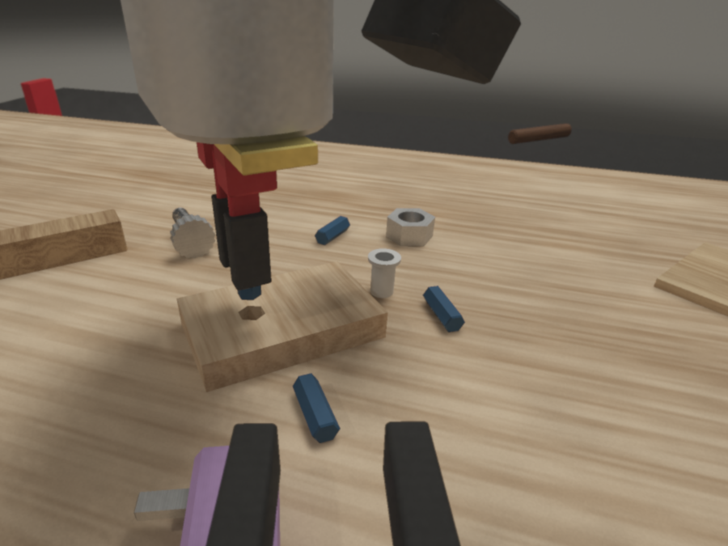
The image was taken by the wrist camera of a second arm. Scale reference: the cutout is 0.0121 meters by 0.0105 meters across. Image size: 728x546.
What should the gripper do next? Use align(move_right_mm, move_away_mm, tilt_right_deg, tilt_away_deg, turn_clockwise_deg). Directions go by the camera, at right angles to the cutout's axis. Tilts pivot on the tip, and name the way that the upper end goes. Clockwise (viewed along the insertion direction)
align(0.1, 0.2, 0, 0, 0)
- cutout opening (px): (251, 312)
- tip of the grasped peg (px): (249, 295)
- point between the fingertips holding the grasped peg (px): (244, 270)
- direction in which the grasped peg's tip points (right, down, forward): [-0.01, 0.84, 0.54]
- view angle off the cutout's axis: 55 degrees
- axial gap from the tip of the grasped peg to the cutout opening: 9 mm
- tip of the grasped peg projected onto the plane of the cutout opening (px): (251, 313)
